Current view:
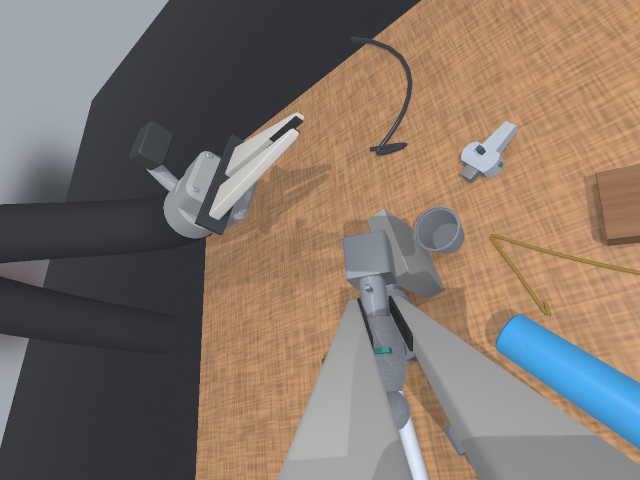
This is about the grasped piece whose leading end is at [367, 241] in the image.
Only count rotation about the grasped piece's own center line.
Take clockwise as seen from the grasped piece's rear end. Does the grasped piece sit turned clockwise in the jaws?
no
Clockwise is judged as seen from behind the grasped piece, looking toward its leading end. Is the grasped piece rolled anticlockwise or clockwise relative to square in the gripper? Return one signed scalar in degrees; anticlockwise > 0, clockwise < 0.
18
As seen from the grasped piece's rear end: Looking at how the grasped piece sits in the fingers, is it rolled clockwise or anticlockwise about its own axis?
anticlockwise
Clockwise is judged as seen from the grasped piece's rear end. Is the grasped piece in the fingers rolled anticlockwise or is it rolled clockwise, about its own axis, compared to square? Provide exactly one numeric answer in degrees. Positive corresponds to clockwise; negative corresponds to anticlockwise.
-18
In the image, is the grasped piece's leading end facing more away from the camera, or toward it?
away
